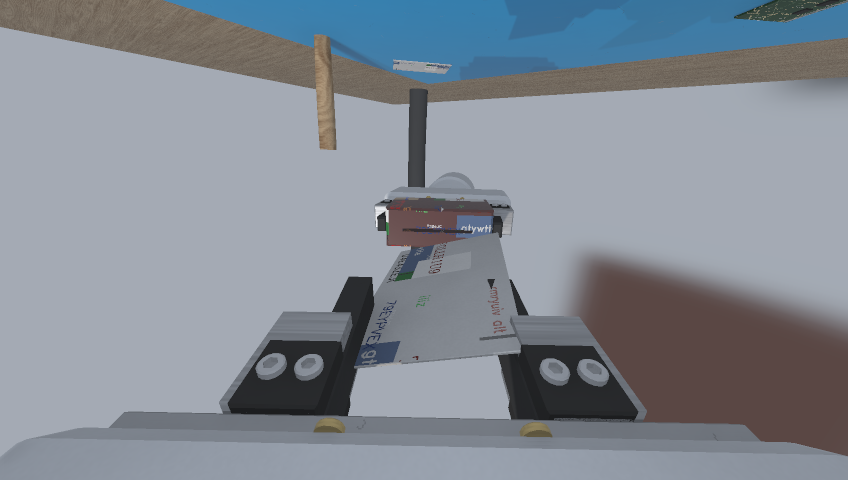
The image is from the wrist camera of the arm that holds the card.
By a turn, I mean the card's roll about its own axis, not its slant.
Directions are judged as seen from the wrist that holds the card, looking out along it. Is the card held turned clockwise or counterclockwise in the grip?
Counterclockwise
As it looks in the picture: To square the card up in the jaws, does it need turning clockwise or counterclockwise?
Clockwise
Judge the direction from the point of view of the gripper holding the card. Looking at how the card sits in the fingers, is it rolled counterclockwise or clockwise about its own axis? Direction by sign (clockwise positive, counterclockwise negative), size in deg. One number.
-16
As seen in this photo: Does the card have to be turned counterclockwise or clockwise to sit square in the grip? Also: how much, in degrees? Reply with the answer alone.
16 degrees clockwise
